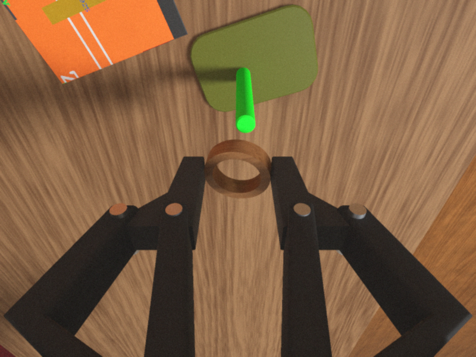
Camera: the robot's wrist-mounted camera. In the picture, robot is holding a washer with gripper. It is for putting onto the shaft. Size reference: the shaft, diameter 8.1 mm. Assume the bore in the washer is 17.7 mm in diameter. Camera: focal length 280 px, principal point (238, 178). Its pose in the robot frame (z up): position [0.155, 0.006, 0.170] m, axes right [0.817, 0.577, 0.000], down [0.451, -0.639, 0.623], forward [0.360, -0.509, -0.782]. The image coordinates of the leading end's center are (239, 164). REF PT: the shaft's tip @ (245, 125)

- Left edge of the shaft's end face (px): (237, 125)
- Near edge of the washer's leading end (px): (237, 138)
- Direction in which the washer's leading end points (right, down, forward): [0.14, -0.73, 0.67]
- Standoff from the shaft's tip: 0.0169 m
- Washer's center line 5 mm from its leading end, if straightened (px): (239, 172)
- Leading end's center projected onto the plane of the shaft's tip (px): (239, 141)

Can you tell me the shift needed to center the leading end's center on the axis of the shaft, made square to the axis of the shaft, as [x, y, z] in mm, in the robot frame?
[-2.2, 7.7, 0.0]

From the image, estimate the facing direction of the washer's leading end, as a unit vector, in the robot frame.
[0.03, 0.20, -0.98]

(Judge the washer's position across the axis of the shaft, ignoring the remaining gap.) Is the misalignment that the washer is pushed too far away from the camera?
Yes

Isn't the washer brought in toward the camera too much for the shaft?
No

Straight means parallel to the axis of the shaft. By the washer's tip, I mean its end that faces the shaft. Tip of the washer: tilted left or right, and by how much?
Right by 8°

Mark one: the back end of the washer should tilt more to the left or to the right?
right

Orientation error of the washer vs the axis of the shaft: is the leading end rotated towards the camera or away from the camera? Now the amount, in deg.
8° towards

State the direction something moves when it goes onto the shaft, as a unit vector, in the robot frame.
[0.00, 0.00, -1.00]
